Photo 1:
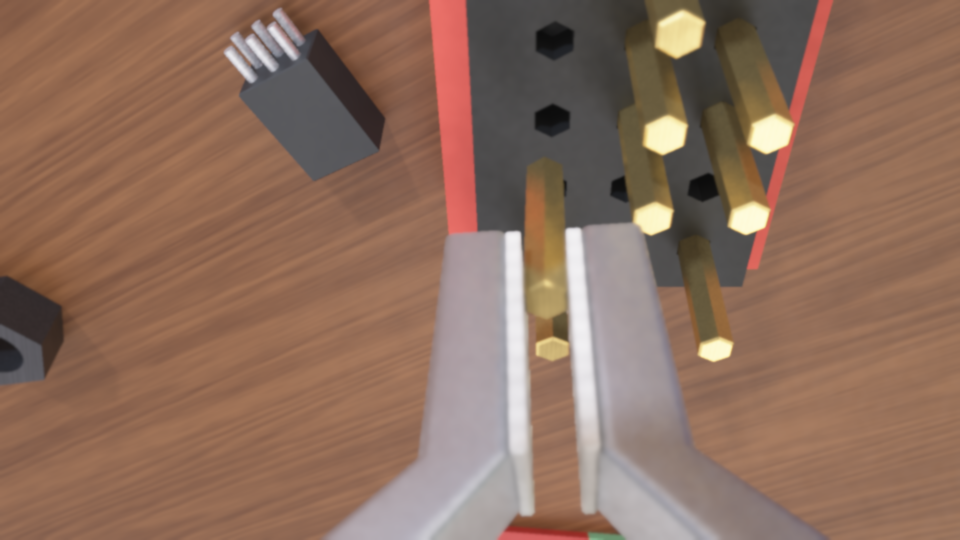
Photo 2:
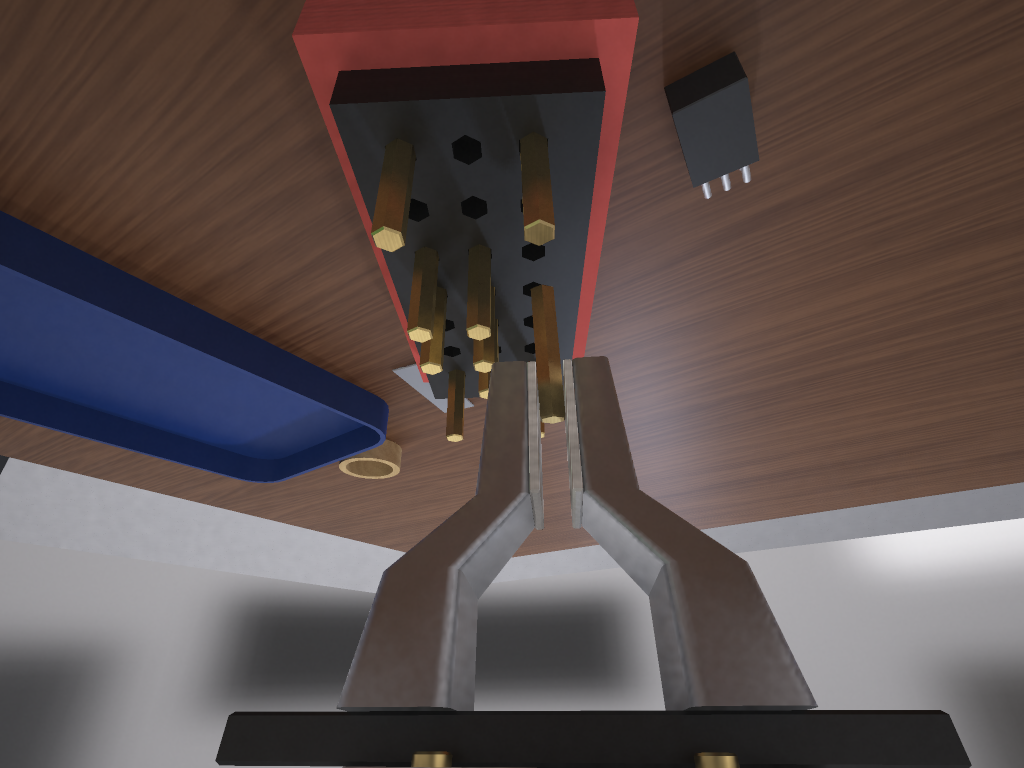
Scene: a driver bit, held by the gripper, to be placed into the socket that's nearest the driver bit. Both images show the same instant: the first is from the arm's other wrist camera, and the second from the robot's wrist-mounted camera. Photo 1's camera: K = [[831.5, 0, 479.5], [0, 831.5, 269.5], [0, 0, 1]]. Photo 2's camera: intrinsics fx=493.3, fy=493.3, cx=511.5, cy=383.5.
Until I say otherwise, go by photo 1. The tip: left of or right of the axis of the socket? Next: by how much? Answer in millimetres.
Left, 1.5 mm
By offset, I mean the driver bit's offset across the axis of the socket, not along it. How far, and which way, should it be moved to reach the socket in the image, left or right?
1.5 mm right
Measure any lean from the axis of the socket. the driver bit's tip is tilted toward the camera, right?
no
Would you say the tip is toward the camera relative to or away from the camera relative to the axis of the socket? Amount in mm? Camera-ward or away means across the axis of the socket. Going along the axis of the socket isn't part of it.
Away, 0.4 mm
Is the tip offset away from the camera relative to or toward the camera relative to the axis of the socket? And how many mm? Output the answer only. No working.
Away, 0.4 mm
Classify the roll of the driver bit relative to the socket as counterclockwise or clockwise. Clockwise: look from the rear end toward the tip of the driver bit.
Counterclockwise
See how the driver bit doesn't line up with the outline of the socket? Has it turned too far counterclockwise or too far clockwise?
counterclockwise
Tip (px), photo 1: (545, 173)
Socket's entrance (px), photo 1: (552, 120)
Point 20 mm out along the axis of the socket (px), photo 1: (556, 201)
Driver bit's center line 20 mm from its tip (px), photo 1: (545, 248)
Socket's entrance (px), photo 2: (533, 251)
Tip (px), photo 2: (542, 290)
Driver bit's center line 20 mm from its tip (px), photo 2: (548, 369)
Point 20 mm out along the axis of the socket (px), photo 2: (537, 316)
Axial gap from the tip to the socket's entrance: 12.9 mm
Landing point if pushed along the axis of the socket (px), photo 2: (539, 250)
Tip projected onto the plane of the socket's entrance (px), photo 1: (543, 123)
